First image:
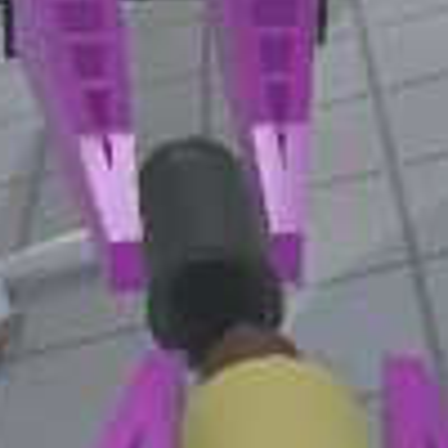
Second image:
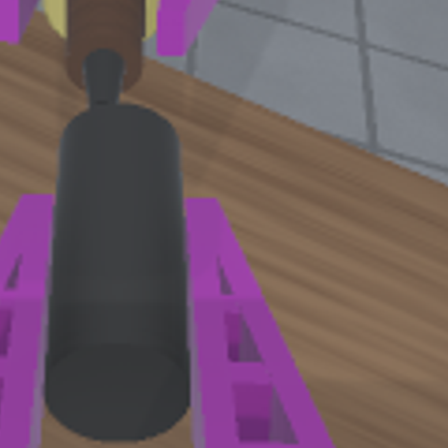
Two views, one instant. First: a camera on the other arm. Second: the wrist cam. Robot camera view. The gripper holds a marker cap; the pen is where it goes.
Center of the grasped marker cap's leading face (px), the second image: [119, 148]
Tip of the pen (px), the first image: [243, 336]
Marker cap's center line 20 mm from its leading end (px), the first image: [202, 241]
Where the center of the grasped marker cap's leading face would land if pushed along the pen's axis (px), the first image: [222, 337]
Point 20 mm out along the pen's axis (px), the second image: [100, 224]
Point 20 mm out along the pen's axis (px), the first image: [225, 263]
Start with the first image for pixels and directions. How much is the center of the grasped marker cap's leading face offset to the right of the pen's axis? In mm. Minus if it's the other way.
-2.2
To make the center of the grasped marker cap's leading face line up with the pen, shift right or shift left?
Right
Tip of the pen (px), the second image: [102, 111]
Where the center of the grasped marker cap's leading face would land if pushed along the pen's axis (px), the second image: [120, 111]
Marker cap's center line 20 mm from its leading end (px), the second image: [118, 269]
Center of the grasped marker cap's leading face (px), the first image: [216, 310]
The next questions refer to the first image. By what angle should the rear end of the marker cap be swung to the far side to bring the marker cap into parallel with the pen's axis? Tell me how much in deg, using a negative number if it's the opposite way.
0
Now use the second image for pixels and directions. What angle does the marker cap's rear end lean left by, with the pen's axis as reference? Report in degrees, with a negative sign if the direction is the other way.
0
